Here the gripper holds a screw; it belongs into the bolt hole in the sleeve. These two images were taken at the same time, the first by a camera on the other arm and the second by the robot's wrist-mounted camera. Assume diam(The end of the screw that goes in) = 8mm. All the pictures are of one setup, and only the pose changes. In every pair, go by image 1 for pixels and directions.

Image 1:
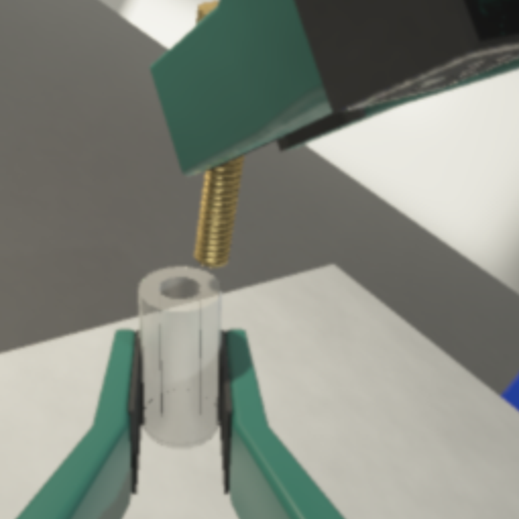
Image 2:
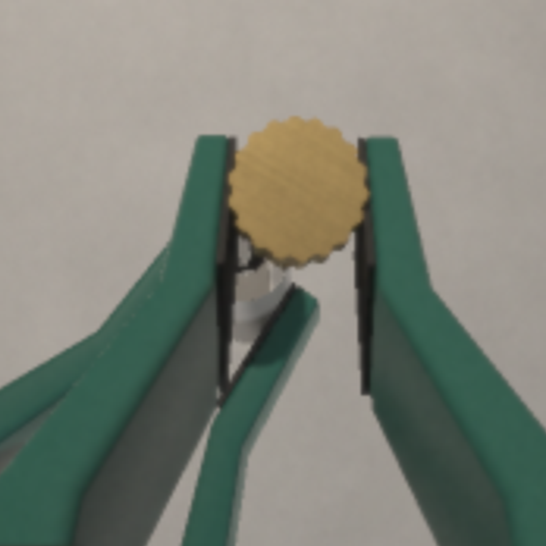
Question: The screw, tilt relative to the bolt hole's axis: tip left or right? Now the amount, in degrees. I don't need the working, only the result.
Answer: left, 6°
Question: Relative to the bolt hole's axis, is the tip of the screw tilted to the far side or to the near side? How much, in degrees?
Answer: far side, 5°
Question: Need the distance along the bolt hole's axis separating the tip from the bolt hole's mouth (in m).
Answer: 0.005 m

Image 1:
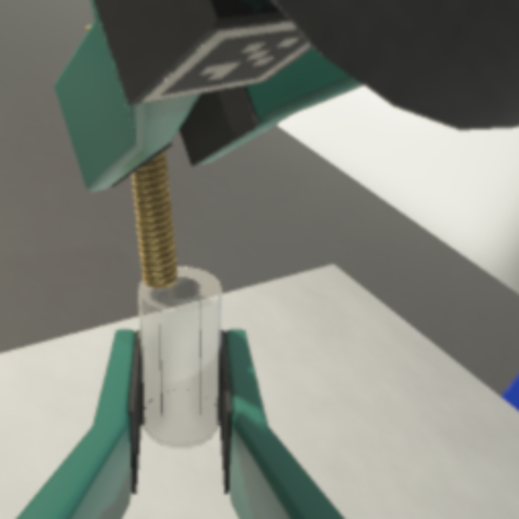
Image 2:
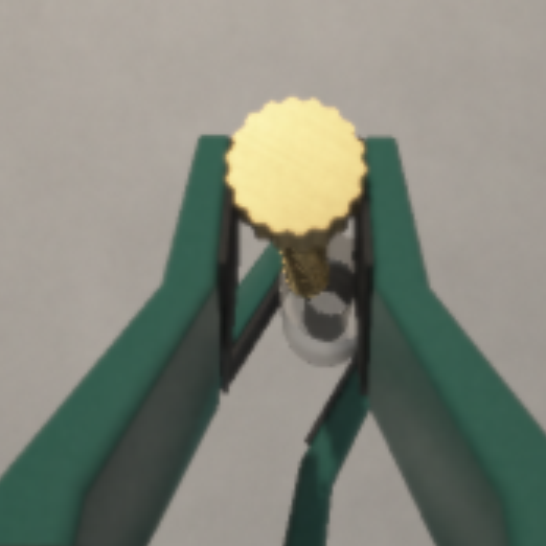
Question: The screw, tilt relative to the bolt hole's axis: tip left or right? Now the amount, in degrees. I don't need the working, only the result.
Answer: right, 4°
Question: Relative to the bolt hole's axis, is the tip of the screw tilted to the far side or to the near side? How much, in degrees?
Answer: near side, 2°
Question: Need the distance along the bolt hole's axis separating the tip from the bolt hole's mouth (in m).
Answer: 0.003 m
